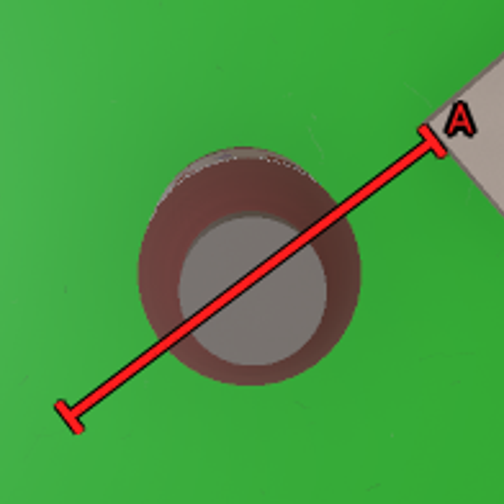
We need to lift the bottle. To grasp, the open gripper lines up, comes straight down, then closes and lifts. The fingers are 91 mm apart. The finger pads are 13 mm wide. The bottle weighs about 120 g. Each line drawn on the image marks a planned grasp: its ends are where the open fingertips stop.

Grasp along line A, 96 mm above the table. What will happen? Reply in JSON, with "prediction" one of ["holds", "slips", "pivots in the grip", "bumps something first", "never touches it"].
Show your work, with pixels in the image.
Open fingertips: [69, 417] and [432, 141]
Way in: clear.
The fingers overlap it by 20 mm from their tips.
Width at the pads: 27 mm
Once gripped, the pads press on it head-on.
Weight: about 120 g
Center of mass: [246, 259], 0 mm horizontally from the middle of where it's gripped
The pads can hold that.
Answer: {"prediction": "holds"}
